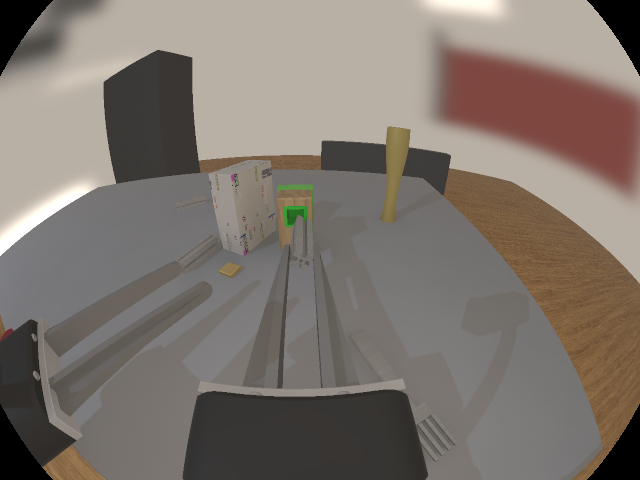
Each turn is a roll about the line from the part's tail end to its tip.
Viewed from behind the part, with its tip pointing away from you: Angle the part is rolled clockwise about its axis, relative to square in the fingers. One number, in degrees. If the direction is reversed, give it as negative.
+26
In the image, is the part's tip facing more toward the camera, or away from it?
away
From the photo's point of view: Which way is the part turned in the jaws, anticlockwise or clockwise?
clockwise
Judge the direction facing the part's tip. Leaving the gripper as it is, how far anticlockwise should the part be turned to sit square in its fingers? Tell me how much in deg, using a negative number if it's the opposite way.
-26
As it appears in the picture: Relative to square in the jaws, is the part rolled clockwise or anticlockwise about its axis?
clockwise
